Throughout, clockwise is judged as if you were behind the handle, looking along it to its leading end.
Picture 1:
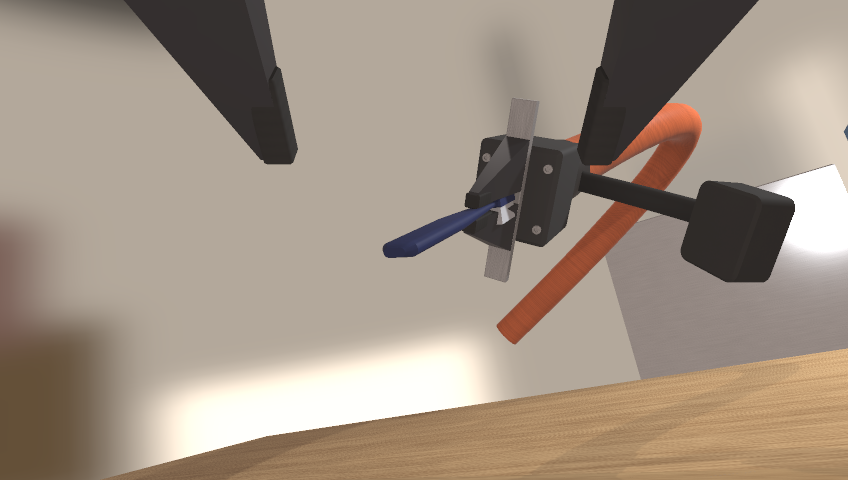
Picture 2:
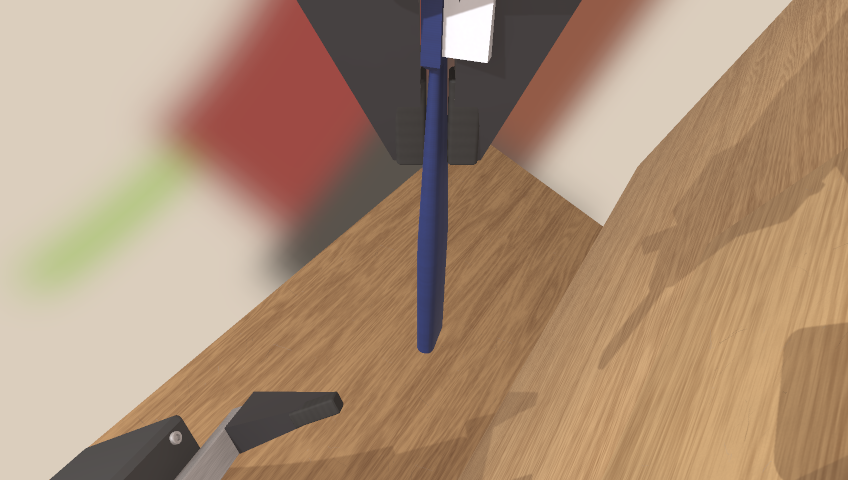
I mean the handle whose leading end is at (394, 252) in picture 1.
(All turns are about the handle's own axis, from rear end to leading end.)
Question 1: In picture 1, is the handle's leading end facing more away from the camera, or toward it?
Toward

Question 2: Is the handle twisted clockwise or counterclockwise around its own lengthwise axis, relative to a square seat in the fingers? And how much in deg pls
Clockwise, 18 deg

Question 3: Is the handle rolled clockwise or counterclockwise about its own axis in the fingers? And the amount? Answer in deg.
Clockwise, 18 deg
